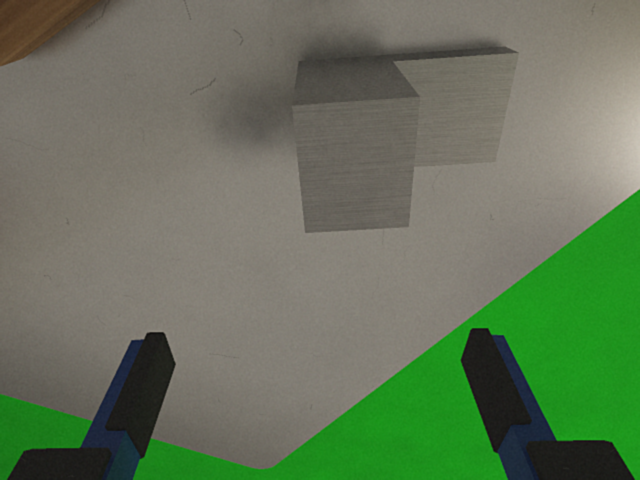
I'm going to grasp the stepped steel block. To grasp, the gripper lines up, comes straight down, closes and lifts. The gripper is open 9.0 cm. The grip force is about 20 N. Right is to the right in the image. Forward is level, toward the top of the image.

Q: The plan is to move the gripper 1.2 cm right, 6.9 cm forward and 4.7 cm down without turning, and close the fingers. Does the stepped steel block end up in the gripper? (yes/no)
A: yes

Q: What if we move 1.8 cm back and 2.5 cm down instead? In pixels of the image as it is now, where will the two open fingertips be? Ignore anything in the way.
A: (201, 326) and (434, 323)

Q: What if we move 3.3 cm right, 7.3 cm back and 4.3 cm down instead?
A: (294, 372) and (471, 370)

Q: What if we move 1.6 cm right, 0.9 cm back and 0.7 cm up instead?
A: (223, 386) and (517, 381)
